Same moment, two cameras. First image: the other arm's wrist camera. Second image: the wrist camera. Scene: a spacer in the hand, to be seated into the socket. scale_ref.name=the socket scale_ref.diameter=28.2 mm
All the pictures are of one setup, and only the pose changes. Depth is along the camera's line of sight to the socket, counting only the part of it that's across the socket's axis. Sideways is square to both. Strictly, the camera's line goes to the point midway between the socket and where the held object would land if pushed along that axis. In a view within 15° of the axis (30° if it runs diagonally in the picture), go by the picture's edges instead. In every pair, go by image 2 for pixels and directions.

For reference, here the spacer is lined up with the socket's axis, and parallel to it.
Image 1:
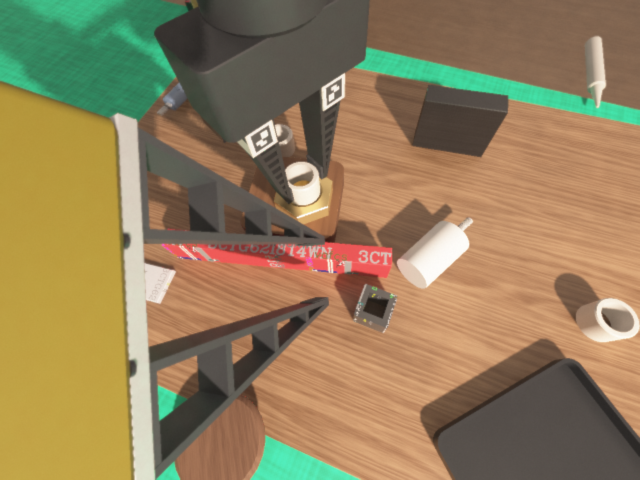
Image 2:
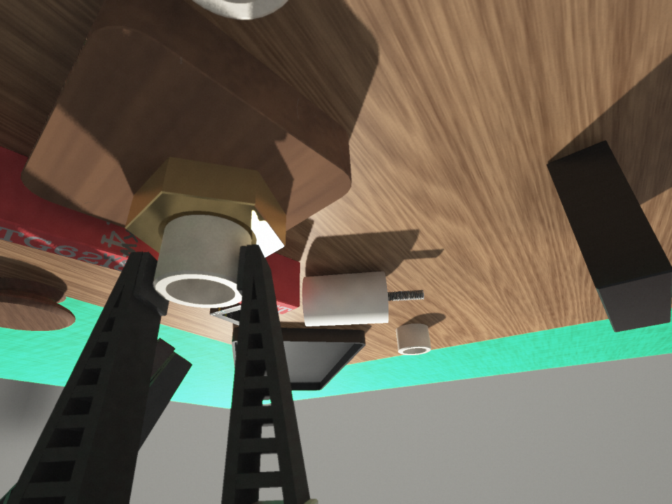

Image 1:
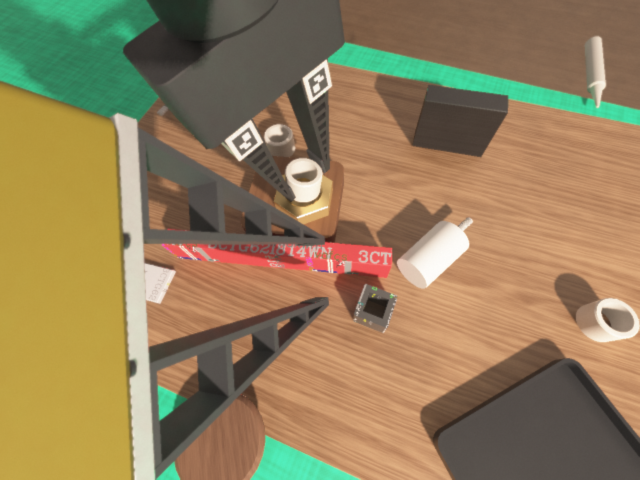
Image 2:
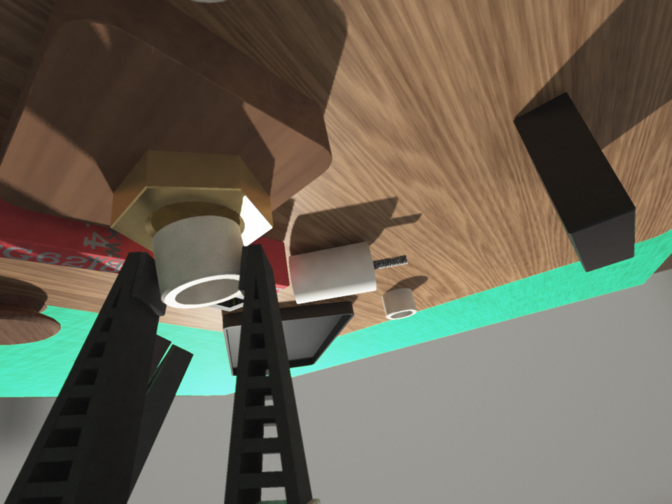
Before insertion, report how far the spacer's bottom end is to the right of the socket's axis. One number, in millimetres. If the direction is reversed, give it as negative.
0.1
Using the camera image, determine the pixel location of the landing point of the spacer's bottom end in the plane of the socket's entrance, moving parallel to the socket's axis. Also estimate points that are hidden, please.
(197, 227)
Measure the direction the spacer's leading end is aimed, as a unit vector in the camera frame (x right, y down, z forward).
[-0.31, -0.89, 0.34]

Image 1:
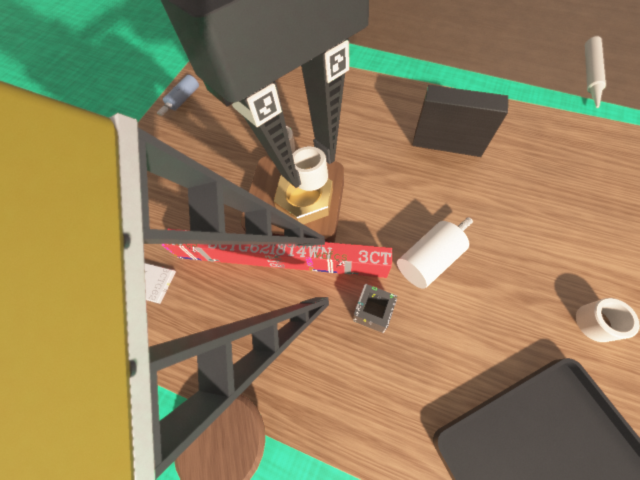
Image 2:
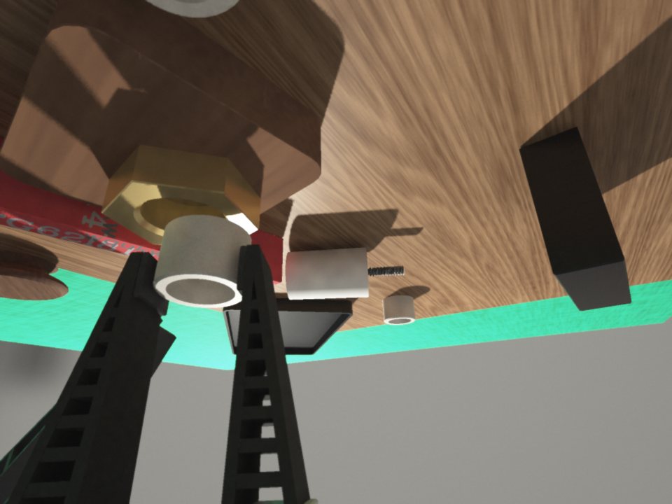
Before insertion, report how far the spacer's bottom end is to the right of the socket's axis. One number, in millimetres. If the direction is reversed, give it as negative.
8.7
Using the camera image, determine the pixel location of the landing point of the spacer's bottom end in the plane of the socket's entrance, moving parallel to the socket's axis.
(211, 218)
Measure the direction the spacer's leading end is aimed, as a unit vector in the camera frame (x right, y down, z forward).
[-0.04, -0.87, 0.48]
